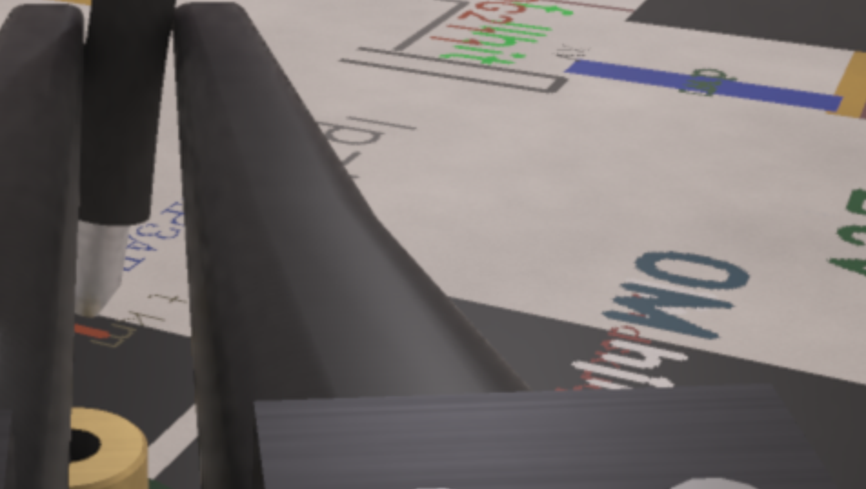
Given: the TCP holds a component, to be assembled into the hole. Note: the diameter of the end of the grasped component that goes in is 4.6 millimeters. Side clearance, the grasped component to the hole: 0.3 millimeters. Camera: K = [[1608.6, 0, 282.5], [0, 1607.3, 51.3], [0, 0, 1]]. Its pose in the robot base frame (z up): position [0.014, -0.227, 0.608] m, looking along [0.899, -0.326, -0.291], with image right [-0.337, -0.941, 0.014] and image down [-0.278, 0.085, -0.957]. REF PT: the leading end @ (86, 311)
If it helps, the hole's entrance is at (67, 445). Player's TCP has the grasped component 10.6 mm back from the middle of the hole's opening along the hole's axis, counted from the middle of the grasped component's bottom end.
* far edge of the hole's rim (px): (67, 428)
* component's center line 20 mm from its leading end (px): (124, 63)
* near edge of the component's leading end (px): (87, 316)
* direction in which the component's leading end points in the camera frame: [-0.17, 0.96, 0.21]
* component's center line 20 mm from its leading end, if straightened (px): (80, 65)
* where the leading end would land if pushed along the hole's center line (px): (89, 433)
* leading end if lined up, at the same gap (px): (64, 322)

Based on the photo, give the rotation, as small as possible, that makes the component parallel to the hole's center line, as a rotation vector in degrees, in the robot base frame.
[-10, -1, 0]

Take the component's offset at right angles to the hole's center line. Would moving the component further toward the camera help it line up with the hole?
Yes

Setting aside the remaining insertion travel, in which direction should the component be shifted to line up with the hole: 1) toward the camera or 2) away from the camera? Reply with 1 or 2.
1

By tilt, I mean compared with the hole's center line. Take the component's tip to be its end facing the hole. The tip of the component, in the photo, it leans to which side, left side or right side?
left

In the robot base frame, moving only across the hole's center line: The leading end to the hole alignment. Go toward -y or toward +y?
+y

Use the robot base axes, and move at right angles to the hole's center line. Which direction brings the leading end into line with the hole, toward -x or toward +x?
-x

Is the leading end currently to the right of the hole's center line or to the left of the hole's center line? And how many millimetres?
right, 2 mm

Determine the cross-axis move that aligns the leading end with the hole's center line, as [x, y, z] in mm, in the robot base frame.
[-1.2, 2.0, 0.0]

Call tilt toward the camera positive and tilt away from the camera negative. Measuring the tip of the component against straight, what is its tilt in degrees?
+4°

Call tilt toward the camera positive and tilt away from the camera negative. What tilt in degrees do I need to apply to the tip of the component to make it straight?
-4°
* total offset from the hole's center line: 2 mm
